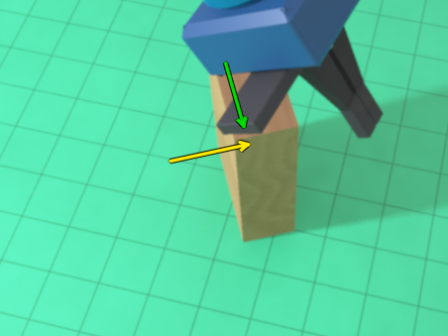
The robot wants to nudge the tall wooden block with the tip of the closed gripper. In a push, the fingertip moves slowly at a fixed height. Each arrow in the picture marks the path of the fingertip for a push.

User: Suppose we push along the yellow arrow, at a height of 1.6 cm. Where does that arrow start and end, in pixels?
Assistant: From (170, 161) to (248, 144)

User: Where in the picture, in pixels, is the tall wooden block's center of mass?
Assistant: (252, 138)

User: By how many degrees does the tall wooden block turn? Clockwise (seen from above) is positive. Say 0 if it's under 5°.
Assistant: 29
